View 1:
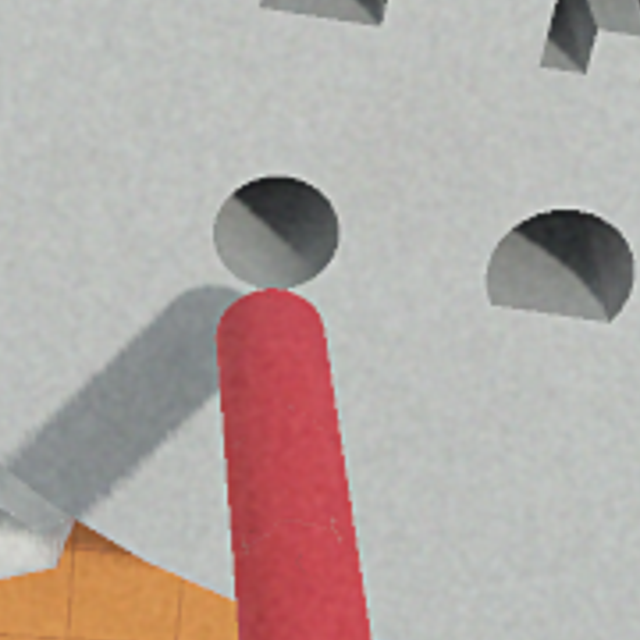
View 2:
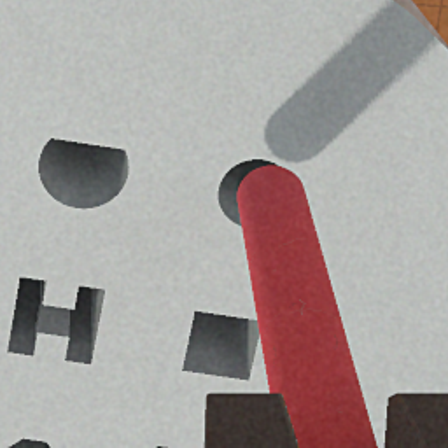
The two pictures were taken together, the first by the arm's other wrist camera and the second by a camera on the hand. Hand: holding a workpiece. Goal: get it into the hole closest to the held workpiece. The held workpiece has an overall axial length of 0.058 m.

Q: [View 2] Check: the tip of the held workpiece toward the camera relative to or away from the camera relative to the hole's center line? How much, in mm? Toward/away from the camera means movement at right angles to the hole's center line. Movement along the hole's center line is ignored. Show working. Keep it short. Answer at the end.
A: View 2: tip at (271, 196), hole at (255, 194)
View 1: tip at (270, 337), hole at (276, 233)
Let g be the gap along the axis, d the offset away from view 2's camera, and s the offset to the right in view 2
s ≈ 1.2 mm
In view 2 it looks 0.5 mm out along the axis: 0.45 g + 0.9 d - 0.01 s = 0.5
In view 1 it looks 5.2 mm out along the axis: 0.44 g - 0.87 d + 0.2 s = 5.2
Solving: g = 6.2 mm, d = -2.5 mm
=> 2.5 mm toward

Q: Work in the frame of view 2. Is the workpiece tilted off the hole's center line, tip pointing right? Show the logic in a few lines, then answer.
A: Tip at (271, 196)
30 mm back along its center line: (321, 421)
If it were straight, that would be at (337, 419)
The difference has a component of 15.7 px left
At about 16.94 px/mm, that's 15.7 / 16.94 = 0.9 mm
Its back end leans asin(0.9 / 30) = 2° that way, so its tip points right
=> yes
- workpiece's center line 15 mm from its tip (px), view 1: (288, 493)
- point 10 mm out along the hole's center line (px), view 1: (281, 324)
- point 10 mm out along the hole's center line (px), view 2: (270, 249)
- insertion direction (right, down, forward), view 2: [0.00, -0.28, 0.96]
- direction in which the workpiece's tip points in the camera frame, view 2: [0.03, -0.28, 0.96]
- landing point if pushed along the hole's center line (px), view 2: (261, 164)
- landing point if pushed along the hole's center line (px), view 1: (267, 281)

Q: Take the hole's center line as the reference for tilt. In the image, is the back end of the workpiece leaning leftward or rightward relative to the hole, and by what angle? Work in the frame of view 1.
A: Rightward, 2°

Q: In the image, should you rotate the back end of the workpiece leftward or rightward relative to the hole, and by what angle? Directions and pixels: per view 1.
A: Leftward, 2°
